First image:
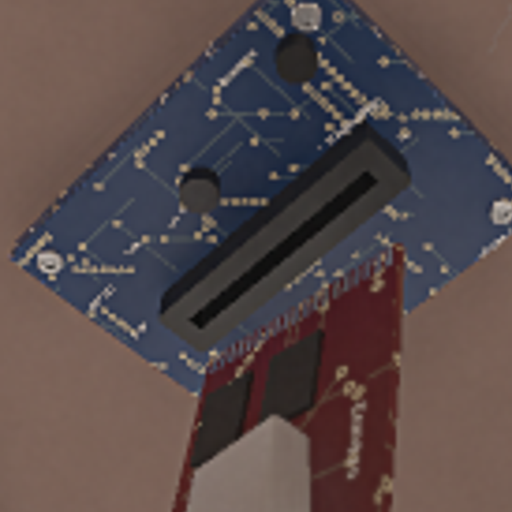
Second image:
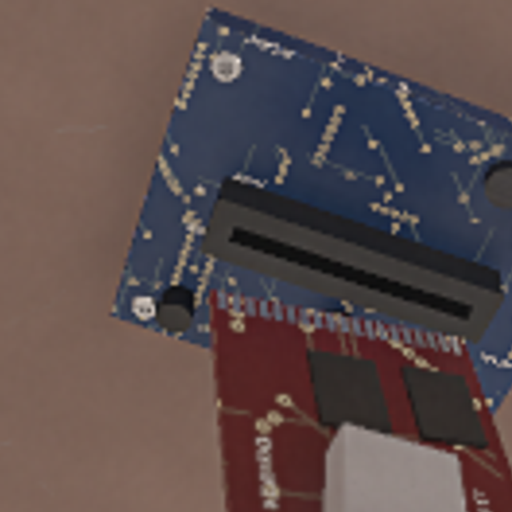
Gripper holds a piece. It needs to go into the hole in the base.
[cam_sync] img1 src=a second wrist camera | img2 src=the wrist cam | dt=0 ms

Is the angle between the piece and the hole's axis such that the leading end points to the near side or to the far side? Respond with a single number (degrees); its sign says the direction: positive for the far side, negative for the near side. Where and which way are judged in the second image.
-3
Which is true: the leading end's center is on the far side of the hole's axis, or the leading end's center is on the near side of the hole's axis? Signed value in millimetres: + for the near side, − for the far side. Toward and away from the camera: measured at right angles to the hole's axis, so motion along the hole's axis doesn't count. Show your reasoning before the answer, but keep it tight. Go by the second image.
The second image: leading end at [341, 318], hole at [354, 275]
The first image: leading end at [300, 307], hole at [279, 254]
Let g be the gap along the axis, d the offset away from the second image's camera, and s the offset to the right in the second image
s ≈ -1.7 mm
In the second image it looks 6.3 mm out along the axis: 0.57 g + 0.82 d + 0.01 s = 6.3
In the first image it looks 7.9 mm out along the axis: 0.55 g - 0.38 d + 0.75 s = 7.9
Solving: g = 14.9 mm, d = -2.6 mm
Final answer: 2.6
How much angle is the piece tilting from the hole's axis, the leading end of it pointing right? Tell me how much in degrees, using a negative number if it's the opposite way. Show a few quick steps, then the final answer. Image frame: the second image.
Leading end at [341, 318]
20 mm back along its center line: [364, 419]
If it were straight, that would be at [336, 413]
The difference has a component of 29.1 px right
At about 7.77 px/mm, that's 29.1 / 7.77 = 3.7 mm
Its back end leans asin(3.7 / 20) = 11° that way, so its leading end points left
Final answer: -11
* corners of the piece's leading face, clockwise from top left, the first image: [210, 358], [397, 241], [405, 247], [217, 363]
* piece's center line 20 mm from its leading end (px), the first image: [283, 411]
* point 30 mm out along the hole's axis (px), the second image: [349, 404]
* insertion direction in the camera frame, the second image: [0.00, -0.53, 0.85]
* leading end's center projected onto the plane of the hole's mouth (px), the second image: [344, 260]
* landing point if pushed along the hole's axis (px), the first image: [298, 252]
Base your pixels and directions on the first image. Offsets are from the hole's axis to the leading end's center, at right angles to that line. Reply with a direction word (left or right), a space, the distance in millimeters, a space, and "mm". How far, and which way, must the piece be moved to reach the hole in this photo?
left 3.1 mm
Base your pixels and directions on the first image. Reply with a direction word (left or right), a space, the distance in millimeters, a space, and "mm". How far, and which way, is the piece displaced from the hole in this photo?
right 3.1 mm
